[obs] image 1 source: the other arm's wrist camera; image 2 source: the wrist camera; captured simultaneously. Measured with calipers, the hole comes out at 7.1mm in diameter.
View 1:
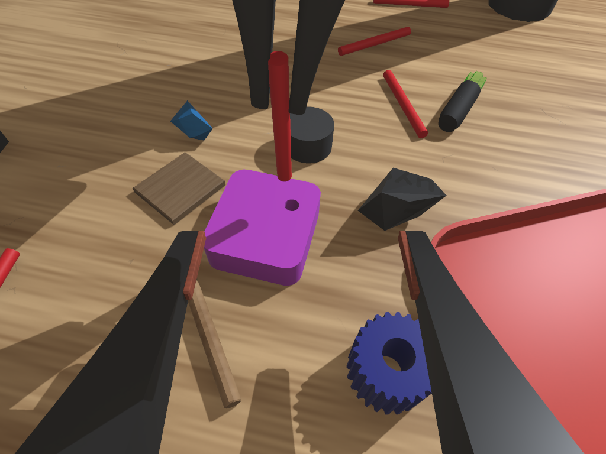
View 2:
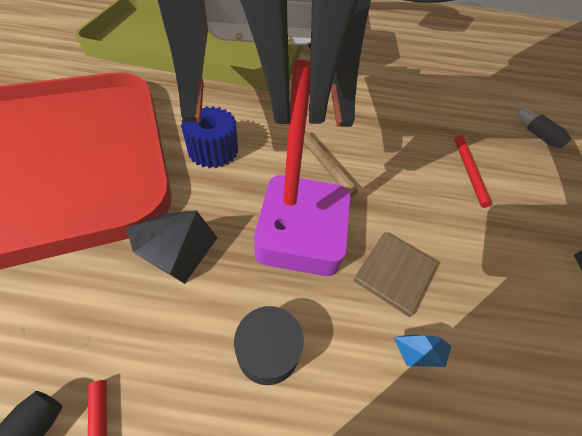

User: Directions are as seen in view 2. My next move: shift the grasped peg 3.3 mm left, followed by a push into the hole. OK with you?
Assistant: Not yet. Swing the grasped peg's tail end 8° closer to the camera, pivoting on its lower end. Then make that move, and guide it straight in.

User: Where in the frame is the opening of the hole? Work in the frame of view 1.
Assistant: (291, 205)

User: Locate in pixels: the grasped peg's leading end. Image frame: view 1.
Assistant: (284, 175)

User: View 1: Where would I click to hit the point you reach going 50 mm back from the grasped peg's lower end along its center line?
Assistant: (279, 88)

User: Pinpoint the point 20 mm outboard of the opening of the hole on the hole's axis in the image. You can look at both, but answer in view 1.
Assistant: (291, 177)

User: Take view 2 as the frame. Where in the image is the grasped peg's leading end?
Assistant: (290, 200)

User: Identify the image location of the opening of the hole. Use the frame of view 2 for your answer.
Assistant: (281, 224)

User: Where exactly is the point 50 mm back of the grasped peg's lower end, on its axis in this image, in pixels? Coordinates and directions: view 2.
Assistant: (299, 98)

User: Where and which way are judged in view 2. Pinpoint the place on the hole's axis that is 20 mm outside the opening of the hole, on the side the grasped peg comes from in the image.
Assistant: (283, 200)

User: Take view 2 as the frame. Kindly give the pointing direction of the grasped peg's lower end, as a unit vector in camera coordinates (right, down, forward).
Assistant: [-0.07, 0.68, 0.73]

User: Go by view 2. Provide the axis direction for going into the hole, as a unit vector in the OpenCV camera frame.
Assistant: [-0.07, 0.58, 0.81]

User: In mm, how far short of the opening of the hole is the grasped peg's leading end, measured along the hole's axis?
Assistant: 20.1 mm

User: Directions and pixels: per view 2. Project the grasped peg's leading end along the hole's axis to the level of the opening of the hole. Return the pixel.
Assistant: (287, 225)

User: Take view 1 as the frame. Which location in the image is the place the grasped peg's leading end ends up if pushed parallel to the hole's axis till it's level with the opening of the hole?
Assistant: (285, 204)

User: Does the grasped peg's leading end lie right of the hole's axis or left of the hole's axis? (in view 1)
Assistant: Left

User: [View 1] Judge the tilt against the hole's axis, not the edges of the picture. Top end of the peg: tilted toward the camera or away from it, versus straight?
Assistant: Toward
